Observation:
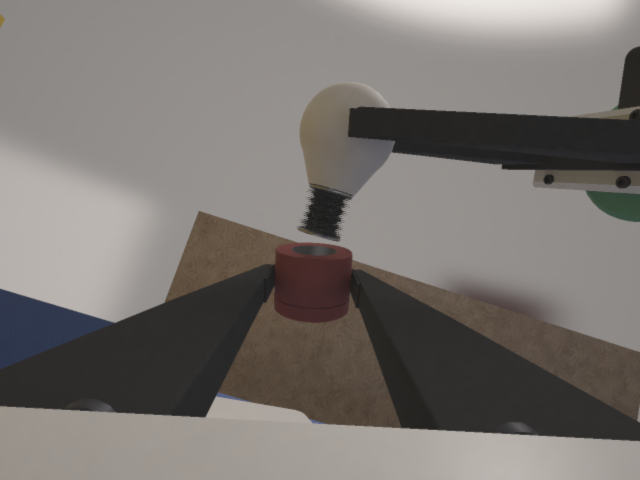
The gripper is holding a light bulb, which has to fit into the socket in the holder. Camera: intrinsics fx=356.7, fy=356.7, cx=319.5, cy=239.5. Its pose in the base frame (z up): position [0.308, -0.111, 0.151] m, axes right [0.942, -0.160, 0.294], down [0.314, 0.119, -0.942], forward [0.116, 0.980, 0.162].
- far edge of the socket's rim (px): (314, 245)
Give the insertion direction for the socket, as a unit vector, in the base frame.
[0.28, 0.31, -0.91]
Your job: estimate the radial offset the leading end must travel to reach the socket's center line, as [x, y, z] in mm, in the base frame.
[-0.7, 9.5, 3.0]
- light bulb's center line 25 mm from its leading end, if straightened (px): (322, 164)
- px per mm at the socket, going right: 2.5
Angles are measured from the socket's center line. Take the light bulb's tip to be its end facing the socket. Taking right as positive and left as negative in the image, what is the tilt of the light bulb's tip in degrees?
-13°
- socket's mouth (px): (314, 250)
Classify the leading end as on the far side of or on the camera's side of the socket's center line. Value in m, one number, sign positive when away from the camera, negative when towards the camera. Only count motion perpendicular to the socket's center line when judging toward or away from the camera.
-0.0099
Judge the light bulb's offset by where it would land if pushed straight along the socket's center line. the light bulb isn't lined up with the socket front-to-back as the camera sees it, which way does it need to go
back, away from the camera
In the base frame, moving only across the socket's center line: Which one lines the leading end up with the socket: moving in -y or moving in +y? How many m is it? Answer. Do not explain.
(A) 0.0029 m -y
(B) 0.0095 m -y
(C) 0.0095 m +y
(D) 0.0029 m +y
C
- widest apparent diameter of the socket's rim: 46 px
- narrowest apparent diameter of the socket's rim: 10 px
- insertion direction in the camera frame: [-0.05, 0.98, 0.19]
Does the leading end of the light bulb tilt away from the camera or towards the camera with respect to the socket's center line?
towards
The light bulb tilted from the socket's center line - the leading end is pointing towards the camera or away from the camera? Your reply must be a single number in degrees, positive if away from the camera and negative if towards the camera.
-6
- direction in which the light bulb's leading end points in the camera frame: [-0.27, 0.96, 0.08]
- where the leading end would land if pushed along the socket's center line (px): (317, 256)
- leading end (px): (318, 235)
